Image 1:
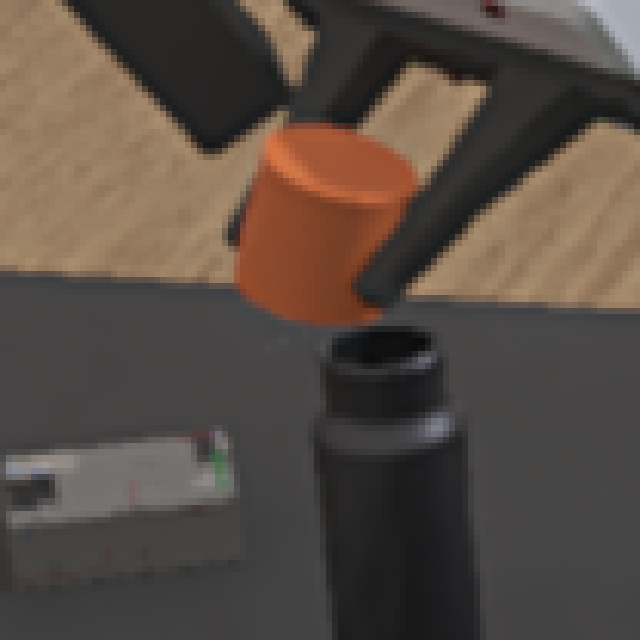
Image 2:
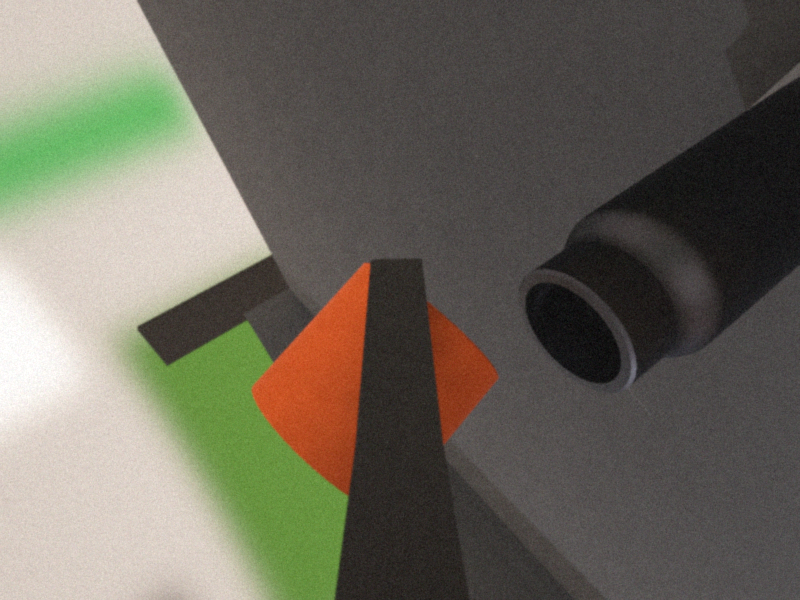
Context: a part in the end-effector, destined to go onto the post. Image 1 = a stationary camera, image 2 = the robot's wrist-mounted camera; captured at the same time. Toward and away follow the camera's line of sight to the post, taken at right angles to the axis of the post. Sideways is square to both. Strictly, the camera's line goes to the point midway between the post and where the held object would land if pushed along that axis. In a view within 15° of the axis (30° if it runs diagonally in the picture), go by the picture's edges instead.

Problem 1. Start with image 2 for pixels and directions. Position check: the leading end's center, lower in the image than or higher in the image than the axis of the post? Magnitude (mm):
Higher, 15 mm

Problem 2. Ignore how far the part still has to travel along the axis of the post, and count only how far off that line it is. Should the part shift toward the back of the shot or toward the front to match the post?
Toward the front

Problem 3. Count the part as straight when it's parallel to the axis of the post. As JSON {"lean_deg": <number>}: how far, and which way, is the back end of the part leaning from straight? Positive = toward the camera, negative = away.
{"lean_deg": -12}

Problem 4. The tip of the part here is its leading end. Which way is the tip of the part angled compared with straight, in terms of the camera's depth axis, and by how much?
Toward the camera, 12°

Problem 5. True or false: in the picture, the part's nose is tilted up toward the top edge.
True

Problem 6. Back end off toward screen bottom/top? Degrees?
Toward screen bottom, 15°
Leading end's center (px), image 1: [309, 287]
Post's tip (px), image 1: [380, 346]
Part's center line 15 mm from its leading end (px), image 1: [327, 217]
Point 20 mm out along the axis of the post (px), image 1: [371, 249]
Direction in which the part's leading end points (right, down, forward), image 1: [-0.24, 0.86, 0.44]
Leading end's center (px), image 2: [429, 320]
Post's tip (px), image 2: [568, 333]
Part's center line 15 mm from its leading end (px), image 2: [369, 390]
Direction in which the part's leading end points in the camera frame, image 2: [0.66, -0.74, 0.13]
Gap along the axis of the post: 17 mm
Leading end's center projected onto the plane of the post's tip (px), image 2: [506, 270]
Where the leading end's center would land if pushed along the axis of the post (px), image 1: [317, 372]

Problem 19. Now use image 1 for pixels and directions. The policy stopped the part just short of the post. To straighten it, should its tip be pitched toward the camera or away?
Its tip should be pitched toward the camera.

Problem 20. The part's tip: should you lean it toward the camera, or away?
toward

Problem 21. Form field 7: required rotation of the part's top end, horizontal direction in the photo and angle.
Left, 18°

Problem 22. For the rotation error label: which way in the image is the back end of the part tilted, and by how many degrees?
Right, 18°

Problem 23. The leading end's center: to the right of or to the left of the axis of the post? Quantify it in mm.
Left, 12 mm

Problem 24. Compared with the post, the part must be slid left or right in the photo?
Right
